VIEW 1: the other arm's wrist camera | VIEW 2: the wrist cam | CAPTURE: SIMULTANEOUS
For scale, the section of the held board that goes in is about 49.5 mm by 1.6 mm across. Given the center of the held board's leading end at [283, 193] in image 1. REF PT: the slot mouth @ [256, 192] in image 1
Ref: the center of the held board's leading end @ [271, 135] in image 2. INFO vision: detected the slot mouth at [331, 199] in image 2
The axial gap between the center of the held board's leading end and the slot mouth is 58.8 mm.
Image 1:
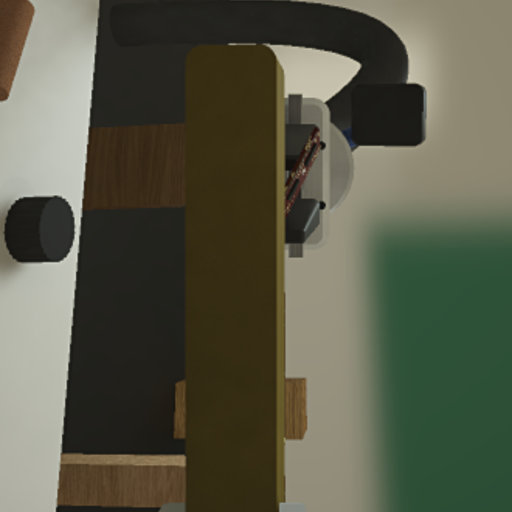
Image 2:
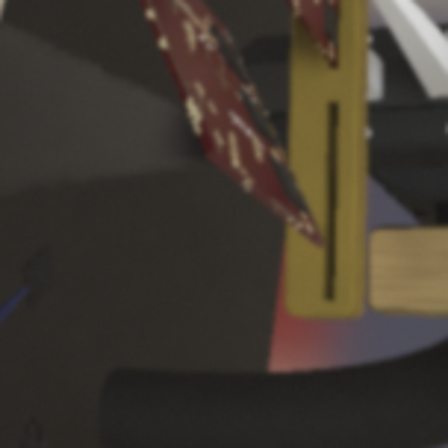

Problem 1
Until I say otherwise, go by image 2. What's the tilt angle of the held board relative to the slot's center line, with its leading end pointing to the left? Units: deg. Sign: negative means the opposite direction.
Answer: -1
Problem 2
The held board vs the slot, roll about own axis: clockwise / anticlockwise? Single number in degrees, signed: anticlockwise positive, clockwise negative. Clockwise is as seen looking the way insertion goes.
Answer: +27
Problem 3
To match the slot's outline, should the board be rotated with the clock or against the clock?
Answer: with
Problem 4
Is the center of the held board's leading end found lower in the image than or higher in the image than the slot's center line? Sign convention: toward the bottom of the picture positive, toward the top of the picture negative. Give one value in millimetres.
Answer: -2.7
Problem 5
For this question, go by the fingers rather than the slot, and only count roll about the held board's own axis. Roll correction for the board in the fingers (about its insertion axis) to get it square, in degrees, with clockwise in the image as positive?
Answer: 27°
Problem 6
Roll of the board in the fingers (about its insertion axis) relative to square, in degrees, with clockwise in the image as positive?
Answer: -27°
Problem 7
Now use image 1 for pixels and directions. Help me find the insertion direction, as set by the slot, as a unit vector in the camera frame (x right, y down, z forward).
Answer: [-0.08, 0.00, -1.00]
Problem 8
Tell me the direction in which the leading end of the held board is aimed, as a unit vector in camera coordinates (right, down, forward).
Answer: [-0.05, -0.07, -1.00]
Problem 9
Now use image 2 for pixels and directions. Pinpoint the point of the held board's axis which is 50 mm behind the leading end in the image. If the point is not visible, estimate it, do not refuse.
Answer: [178, 37]
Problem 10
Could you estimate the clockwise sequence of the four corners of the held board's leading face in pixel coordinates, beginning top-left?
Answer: [222, 38], [228, 34], [325, 242], [317, 246]
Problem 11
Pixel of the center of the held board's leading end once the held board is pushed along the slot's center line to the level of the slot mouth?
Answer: [331, 189]
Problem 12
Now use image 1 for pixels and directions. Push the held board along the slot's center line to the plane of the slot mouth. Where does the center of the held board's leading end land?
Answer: [256, 205]
